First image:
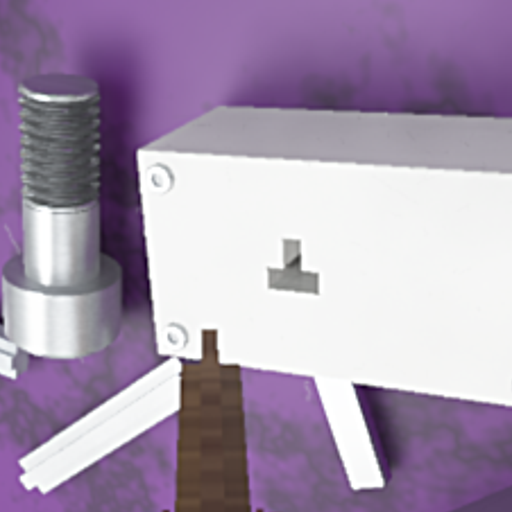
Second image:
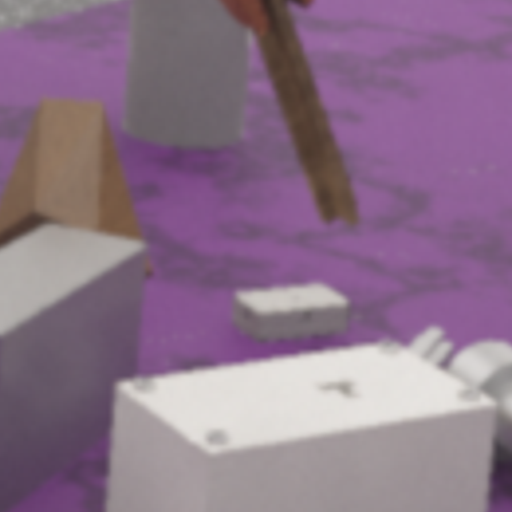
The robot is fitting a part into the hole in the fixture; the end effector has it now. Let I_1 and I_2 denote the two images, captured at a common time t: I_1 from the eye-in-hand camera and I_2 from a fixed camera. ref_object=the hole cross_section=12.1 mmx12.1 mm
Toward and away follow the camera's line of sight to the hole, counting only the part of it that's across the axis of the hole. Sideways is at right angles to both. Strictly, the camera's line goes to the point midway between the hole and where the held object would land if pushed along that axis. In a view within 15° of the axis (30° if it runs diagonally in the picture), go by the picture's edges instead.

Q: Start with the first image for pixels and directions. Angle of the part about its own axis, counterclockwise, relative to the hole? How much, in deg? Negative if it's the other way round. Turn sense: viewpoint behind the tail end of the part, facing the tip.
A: -3.2

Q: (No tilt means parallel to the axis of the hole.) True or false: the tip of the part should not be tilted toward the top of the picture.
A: True

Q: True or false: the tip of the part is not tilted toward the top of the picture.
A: False

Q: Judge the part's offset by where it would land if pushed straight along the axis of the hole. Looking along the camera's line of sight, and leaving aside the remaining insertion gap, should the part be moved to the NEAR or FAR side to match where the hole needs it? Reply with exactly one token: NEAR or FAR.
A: FAR

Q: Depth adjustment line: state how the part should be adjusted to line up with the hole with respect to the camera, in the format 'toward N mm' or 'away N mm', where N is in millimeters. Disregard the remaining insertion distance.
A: away 5.7 mm

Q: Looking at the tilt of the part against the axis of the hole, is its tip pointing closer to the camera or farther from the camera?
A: Farther
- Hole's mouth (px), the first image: (292, 265)
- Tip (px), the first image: (210, 355)
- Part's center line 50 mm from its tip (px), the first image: (212, 503)
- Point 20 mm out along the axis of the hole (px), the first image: (251, 300)
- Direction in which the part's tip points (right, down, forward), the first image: [0.00, -0.47, 0.88]
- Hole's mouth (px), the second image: (343, 390)
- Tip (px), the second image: (346, 218)
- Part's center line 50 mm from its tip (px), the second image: (290, 60)
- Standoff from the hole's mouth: 49.3 mm
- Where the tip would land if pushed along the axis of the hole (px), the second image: (330, 395)
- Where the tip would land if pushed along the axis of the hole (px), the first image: (318, 259)
